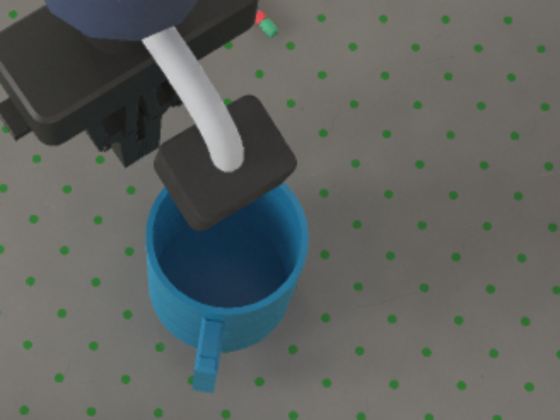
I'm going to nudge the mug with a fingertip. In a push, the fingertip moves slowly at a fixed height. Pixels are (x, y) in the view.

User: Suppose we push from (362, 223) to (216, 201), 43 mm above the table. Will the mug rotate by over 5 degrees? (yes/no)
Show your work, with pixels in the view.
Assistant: In the view, it goes mostly left.
The center of mass is at (221, 274).
The push's line passes above the center of mass.
Pushing left, above the center of mass, turns it counterclockwise.
Answer: yes
